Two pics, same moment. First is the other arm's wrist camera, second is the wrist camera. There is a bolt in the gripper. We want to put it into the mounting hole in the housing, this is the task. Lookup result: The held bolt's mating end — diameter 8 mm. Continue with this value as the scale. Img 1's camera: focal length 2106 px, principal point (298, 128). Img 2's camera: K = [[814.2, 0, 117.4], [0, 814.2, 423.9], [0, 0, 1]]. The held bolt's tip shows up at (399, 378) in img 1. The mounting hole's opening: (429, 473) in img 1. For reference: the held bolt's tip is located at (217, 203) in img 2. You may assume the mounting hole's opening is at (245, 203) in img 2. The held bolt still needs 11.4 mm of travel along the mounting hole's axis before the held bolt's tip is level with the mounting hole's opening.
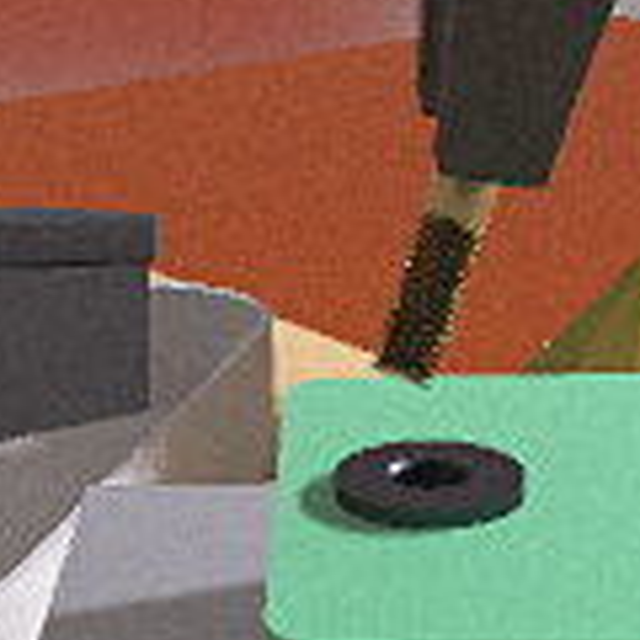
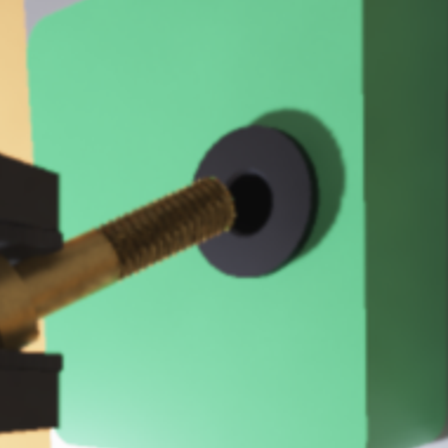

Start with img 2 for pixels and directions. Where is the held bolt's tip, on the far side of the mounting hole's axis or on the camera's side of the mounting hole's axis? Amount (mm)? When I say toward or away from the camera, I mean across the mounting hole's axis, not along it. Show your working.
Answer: Img 2: tip at (217, 203), mounting hole at (245, 203)
Img 1: tip at (399, 378), mounting hole at (429, 473)
Let g be the gap along the axis, d the offset away from img 2's camera, and s the offset downward in img 2
s ≈ 0.3 mm
In img 2 it looks 3.8 mm out along the axis: 0.58 g + 0.81 d = 3.8
In img 1 it looks 10.9 mm out along the axis: 0.93 g - 0.06 d + 0.36 s = 10.9
Solving: g = 11.4 mm, d = -3.5 mm
Final answer: 3.5 mm to the camera's side
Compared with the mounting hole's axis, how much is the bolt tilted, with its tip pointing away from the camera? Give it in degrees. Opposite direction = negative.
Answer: -17
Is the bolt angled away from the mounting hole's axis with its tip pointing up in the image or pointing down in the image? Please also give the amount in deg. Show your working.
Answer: Tip at (217, 203)
30 mm back along its center line: (32, 289)
If it were straight, that would be at (56, 188)
The difference has a component of 106.9 px down in the image
At about 8.46 px/mm, that's 106.9 / 8.46 = 12.6 mm
Its rear end leans asin(12.6 / 30) = 25° that way, so its tip points up in the image
Final answer: 25° up
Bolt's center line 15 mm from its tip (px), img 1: (440, 257)
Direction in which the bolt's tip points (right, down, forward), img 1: [-0.33, 0.93, -0.16]
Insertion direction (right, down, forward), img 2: [0.70, -0.14, 0.70]
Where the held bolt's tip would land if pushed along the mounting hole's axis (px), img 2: (264, 207)
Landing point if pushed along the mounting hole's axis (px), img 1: (400, 470)
